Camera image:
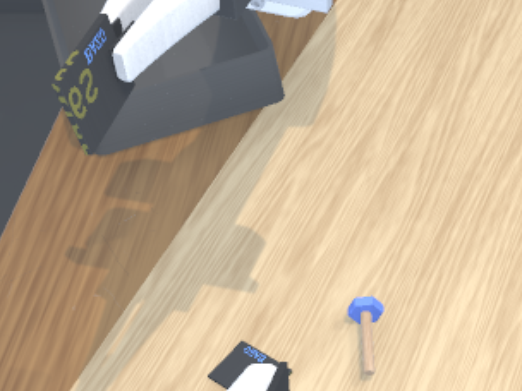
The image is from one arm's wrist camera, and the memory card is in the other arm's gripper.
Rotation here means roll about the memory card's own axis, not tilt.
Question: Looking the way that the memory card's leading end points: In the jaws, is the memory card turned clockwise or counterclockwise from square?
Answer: clockwise
